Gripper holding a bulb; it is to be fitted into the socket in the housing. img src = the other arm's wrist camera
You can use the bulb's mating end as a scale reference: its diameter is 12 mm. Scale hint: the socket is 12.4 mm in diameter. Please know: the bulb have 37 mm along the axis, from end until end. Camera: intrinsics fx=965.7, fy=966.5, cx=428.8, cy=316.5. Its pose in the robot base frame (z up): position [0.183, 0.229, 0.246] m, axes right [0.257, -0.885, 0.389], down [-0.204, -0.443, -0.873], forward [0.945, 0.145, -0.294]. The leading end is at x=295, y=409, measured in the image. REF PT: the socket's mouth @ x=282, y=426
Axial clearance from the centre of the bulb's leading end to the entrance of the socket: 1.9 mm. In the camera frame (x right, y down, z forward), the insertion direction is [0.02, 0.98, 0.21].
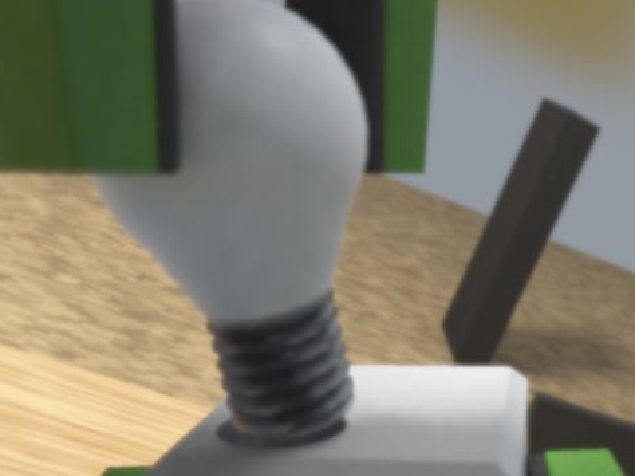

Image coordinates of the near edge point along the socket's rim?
x=283, y=448
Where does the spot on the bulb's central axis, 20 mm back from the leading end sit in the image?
x=245, y=206
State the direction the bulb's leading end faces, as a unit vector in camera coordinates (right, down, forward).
[0.16, 0.91, 0.39]
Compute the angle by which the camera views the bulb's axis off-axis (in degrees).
63
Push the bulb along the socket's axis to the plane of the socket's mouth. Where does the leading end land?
x=295, y=429
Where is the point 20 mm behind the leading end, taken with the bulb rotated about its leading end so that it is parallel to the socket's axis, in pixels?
x=284, y=195
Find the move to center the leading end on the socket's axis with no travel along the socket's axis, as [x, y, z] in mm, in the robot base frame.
[0.5, 1.4, -0.7]
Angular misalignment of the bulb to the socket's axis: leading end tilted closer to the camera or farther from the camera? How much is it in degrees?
10° farther
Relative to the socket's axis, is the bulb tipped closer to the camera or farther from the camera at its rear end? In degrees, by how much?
10° closer
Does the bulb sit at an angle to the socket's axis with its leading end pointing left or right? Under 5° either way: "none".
right
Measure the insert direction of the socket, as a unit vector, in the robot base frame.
[0.00, -0.42, -0.91]
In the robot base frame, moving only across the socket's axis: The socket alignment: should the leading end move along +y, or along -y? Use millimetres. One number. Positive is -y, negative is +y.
-1
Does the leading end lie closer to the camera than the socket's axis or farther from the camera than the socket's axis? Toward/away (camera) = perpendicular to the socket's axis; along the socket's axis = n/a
closer
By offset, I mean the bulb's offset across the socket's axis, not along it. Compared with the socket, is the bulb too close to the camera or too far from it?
Too close
